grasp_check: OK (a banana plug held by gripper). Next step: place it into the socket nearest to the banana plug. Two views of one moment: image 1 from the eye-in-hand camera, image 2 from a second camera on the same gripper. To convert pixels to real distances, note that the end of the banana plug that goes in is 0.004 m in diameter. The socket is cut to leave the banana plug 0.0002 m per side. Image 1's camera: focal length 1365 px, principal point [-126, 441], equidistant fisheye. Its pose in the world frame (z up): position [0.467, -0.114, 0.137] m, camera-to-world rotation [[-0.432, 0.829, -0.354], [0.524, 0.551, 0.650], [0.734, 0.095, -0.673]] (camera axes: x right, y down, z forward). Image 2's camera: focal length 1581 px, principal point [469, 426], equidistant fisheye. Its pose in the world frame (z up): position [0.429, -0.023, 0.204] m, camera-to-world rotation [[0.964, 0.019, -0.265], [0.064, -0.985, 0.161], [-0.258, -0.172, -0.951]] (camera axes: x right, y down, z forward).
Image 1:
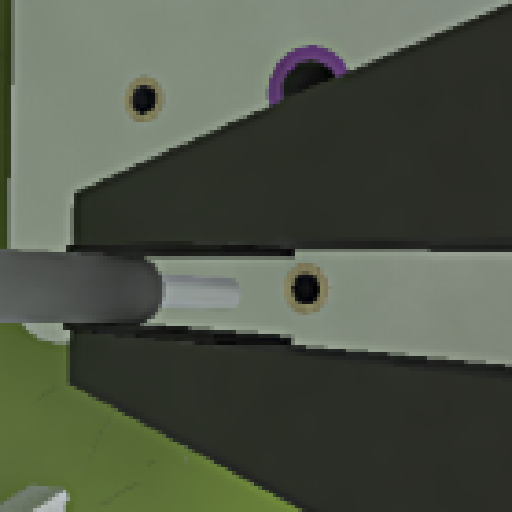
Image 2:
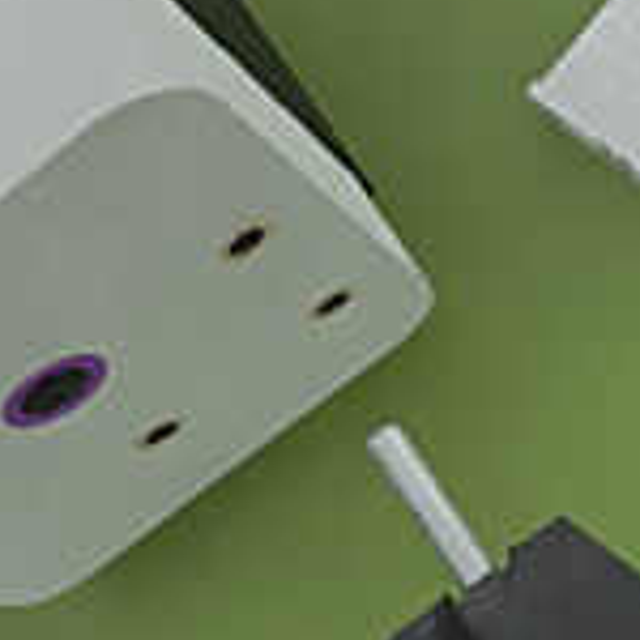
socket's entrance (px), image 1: [306, 288]
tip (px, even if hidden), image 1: [229, 294]
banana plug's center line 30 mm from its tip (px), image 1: [65, 287]
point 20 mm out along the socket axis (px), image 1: [238, 284]
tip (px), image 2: [379, 432]
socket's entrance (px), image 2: [246, 242]
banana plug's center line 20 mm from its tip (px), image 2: [495, 602]
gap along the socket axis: 26 mm
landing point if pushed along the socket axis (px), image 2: [247, 228]
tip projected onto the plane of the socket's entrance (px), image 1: [320, 298]

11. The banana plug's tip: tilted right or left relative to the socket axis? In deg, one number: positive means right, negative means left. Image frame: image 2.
-1

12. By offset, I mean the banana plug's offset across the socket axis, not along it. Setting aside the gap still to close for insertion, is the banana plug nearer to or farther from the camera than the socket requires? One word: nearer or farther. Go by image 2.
nearer

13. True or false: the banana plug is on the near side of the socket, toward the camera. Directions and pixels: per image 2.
True

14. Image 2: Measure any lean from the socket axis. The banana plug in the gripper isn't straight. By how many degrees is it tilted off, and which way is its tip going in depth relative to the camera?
6°, tip toward the camera

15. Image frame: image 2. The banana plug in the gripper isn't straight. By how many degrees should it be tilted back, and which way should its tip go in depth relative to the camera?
6°, tip away from the camera
